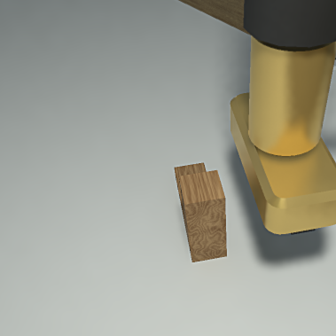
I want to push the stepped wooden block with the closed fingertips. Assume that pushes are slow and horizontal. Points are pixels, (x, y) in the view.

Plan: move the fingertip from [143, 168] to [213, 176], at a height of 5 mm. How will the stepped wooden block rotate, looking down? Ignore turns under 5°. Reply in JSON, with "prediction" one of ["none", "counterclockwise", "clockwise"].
{"prediction": "clockwise"}
